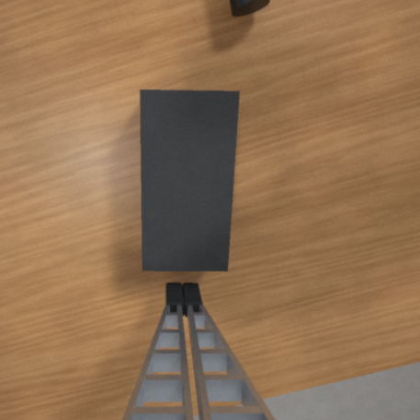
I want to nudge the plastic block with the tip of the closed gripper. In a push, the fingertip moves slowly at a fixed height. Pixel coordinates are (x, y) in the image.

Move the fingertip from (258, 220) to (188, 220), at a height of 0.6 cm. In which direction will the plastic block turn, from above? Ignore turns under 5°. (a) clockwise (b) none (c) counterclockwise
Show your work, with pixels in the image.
In the image, it goes mostly left.
The center of mass is at (185, 182).
The push's line passes below the center of mass.
Pushing left, below the center of mass, turns it clockwise.
Answer: a
